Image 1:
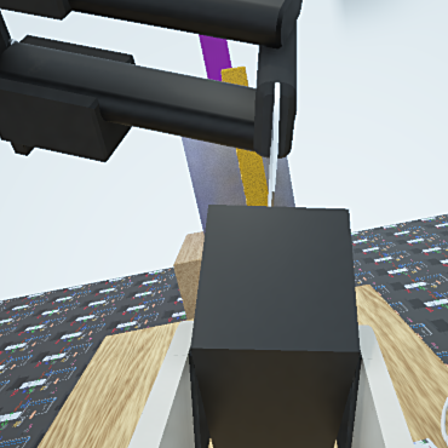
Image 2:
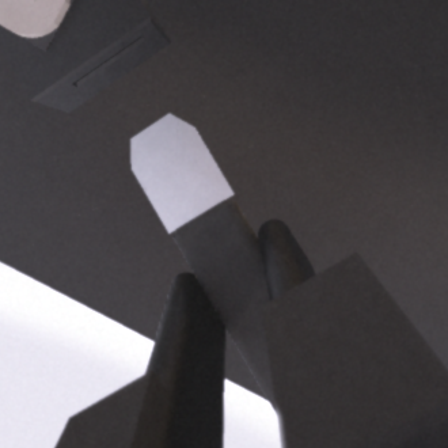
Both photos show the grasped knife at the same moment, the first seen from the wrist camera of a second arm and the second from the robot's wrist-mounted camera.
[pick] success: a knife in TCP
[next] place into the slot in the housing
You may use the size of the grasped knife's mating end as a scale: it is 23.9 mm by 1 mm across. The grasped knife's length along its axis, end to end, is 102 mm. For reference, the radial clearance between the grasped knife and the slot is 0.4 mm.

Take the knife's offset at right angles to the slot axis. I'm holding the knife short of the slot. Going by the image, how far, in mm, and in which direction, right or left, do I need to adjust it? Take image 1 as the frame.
3 mm, left
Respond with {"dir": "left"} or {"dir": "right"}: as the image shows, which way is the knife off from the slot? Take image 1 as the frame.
{"dir": "right"}
